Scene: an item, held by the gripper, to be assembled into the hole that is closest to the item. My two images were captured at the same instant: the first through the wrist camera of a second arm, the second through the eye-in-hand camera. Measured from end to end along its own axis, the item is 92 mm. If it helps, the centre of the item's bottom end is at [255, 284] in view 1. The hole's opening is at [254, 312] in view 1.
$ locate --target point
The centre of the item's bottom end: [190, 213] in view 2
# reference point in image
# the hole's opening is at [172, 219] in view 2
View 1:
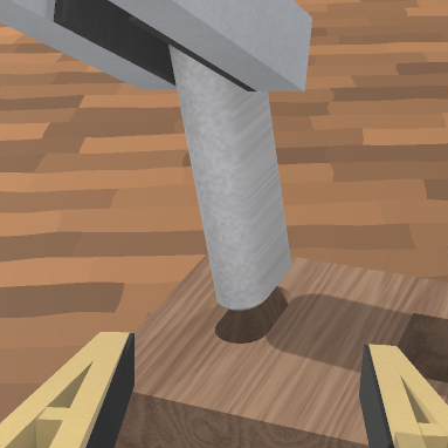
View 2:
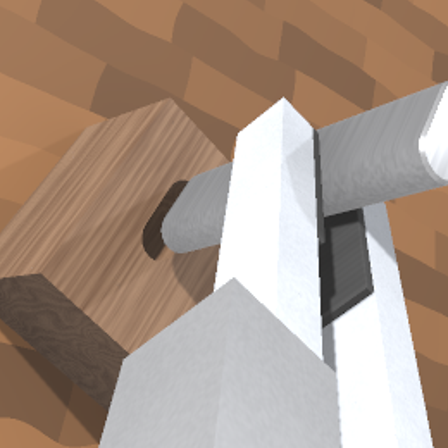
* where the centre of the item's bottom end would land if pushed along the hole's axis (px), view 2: [175, 215]
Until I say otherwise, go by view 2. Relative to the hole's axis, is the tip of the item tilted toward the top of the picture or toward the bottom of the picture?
down
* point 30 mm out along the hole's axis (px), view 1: [245, 189]
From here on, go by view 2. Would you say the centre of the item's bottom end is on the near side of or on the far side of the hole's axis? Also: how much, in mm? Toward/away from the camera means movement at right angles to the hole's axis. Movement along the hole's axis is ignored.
far side, 1.2 mm
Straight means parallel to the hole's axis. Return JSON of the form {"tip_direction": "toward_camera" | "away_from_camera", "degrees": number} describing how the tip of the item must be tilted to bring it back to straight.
{"tip_direction": "toward_camera", "degrees": 4}
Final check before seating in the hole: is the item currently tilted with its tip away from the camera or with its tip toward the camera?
It is tilted with its tip 4° away from the camera.
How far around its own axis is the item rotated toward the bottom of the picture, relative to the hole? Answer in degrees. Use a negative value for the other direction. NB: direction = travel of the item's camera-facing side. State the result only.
-1
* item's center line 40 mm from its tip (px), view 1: [226, 106]
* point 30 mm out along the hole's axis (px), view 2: [243, 206]
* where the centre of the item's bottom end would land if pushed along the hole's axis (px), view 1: [257, 309]
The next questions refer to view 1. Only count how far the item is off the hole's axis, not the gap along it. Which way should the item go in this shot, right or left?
It should go left.
